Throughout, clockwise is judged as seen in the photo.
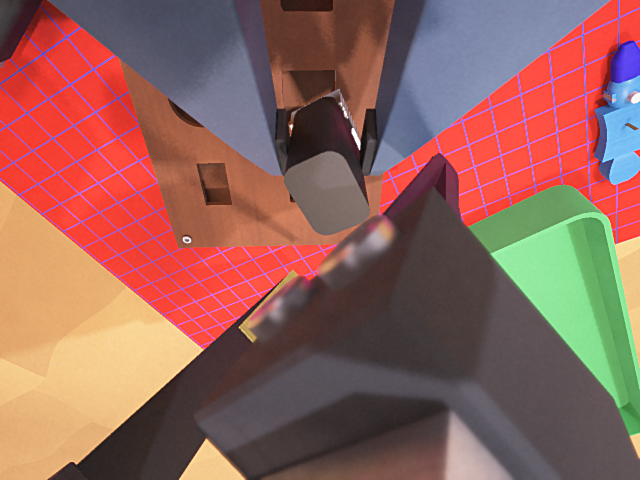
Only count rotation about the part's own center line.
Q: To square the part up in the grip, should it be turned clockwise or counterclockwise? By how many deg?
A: 26° clockwise
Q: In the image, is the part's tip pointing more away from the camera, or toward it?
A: away
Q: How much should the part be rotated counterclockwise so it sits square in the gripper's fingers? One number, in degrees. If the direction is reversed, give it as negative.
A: -26
